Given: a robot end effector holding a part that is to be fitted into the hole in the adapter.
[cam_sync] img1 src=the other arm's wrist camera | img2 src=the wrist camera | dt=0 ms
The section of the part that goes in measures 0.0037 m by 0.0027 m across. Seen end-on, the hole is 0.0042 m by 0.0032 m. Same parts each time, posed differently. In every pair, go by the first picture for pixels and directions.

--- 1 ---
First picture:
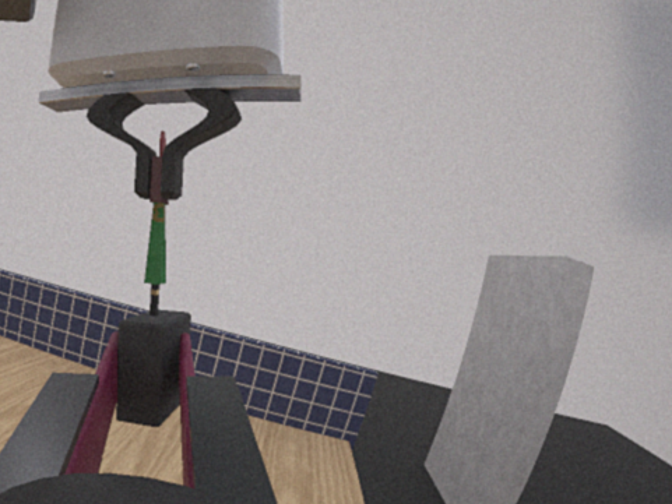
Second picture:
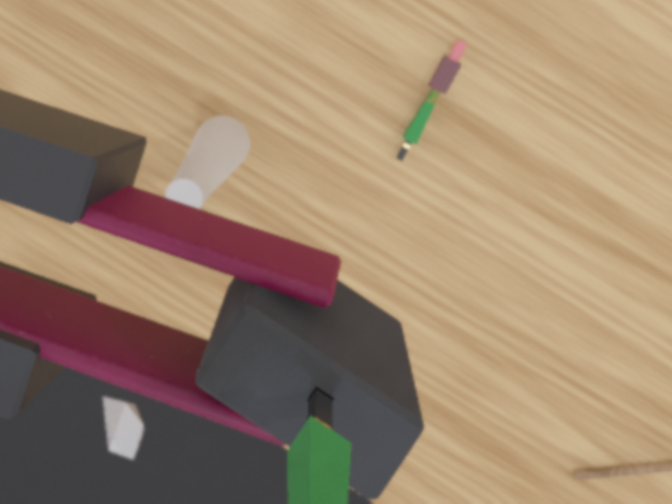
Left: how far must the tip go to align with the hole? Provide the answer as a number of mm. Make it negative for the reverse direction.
0.0
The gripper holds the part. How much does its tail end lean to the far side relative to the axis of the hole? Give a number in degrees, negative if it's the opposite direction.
0
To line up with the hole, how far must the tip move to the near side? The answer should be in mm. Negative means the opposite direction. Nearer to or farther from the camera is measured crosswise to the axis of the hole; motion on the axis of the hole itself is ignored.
0.0
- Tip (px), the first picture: (153, 314)
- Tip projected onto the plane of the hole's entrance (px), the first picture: (153, 315)

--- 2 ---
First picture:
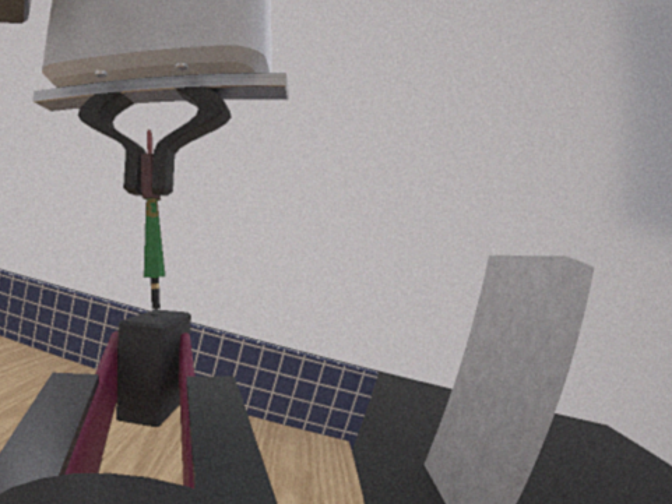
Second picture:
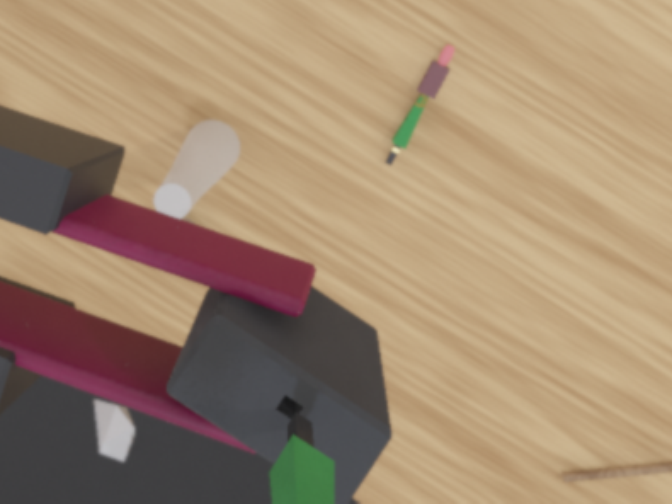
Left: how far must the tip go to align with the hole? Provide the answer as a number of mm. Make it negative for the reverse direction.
0.8
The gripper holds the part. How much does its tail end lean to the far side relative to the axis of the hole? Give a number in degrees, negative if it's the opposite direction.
3
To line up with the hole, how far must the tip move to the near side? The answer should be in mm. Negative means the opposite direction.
2.4
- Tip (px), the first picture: (156, 308)
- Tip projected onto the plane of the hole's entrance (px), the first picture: (155, 314)

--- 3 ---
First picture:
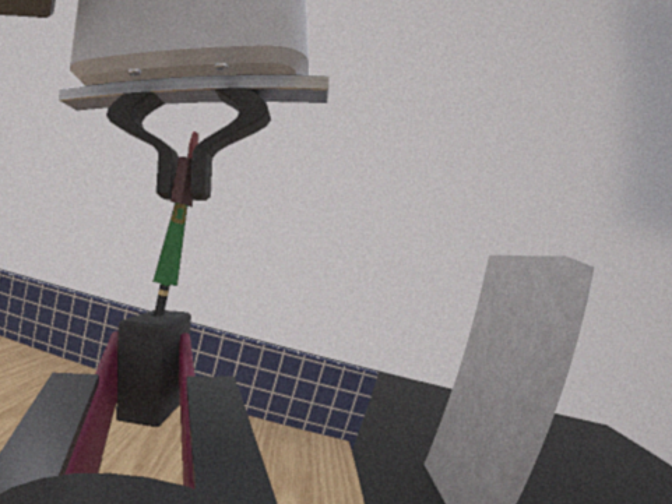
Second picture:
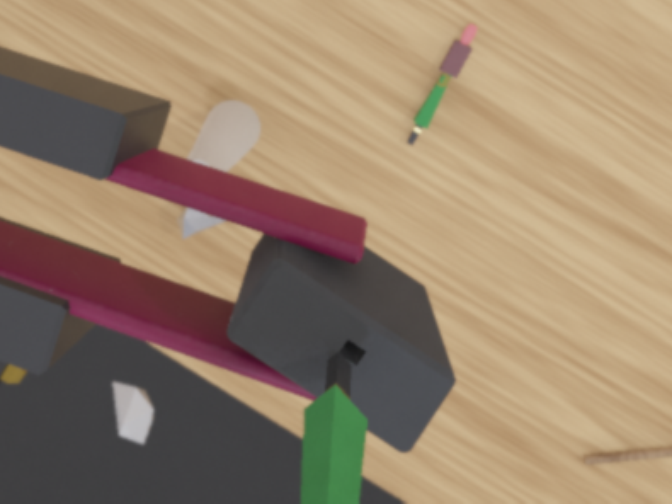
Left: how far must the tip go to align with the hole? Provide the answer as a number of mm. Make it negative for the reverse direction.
2.1
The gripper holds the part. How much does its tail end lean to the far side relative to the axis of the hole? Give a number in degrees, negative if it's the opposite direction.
-1
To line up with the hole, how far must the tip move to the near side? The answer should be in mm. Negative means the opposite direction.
-1.9
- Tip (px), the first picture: (158, 315)
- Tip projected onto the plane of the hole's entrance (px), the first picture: (158, 316)
